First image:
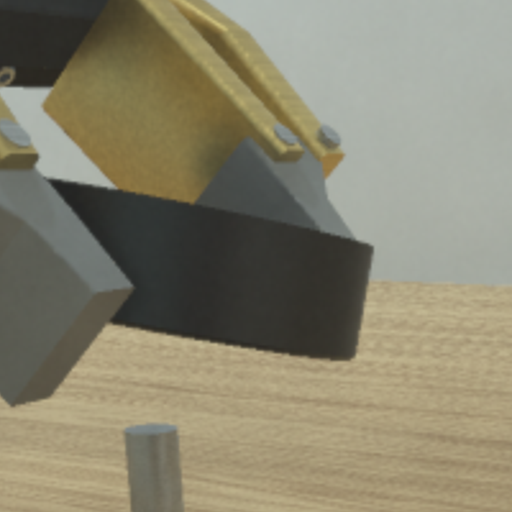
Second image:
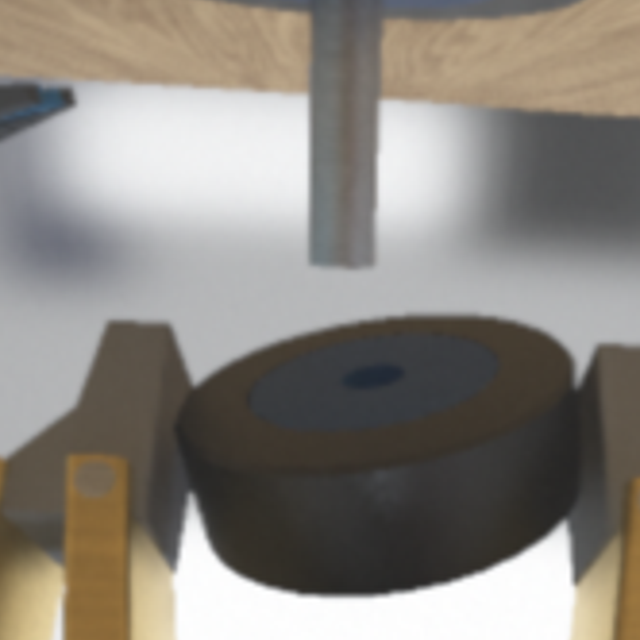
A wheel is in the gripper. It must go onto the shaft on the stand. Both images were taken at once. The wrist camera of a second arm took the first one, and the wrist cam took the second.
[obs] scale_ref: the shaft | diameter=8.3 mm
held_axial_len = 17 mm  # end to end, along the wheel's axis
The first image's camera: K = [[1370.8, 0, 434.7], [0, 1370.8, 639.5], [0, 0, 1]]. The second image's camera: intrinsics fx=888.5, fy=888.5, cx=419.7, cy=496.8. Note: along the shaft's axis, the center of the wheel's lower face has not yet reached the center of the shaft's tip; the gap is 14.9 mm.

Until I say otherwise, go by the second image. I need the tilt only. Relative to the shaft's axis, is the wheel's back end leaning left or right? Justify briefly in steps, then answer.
Leading end at [372, 376]
10 mm back along its center line: [383, 443]
If it were straight, that would be at [370, 447]
The difference has a component of 13.6 px right
At about 7.18 px/mm, that's 13.6 / 7.18 = 1.9 mm
Its back end leans asin(1.9 / 10) = 11° that way, so its leading end points left
Answer: Right
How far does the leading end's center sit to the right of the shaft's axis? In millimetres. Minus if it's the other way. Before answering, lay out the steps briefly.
Leading end at [372, 376], shaft at [341, 264]
Gap along the axis ≈ 14.9 mm
Pushed straight on, it lands at [376, 262]
Its miss has a component of 35.1 px right
Scale that way ≈ 7.93 px/mm
Offset = 35.1 / 7.93 = 4.4 mm
Answer: 4.4
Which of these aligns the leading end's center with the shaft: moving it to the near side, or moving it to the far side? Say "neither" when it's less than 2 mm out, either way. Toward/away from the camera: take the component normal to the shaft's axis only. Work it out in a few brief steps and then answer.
The second image: leading end at [372, 376], shaft at [341, 264]
The first image: leading end at [181, 328], shaft at [150, 428]
Let g be the gap along the axis, d the offset away from the second image's camera, and s the offset to the right in the second image
s ≈ 4.4 mm
In the second image it looks 14.4 mm out along the axis: 0.99 g - 0.11 d = 14.4
In the first image it looks 5.8 mm across the axis (right is positive): 0.76 d + 0.65 s = 5.8
Solving: g = 15.0 mm, d = 3.9 mm
Answer: Near side
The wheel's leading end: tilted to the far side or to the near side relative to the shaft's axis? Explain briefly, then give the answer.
Leading end at [372, 376]
10 mm back along its center line: [383, 443]
If it were straight, that would be at [370, 447]
The difference has a component of 2.7 px to the far side
At about 2.2 px/mm, that's 2.7 / 2.2 = 1.2 mm
Its back end leans asin(1.2 / 10) = 7° that way, so its leading end points to the near side
Answer: Near side
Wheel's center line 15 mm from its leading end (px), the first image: [195, 228]
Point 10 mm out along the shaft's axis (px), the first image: [145, 363]
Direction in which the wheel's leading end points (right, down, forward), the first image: [-0.18, 0.96, 0.23]
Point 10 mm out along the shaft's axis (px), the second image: [339, 344]
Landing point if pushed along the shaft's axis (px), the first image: [188, 425]
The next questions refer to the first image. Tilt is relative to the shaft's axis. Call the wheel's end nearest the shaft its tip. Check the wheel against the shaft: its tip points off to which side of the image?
Left
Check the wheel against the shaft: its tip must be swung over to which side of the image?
Right
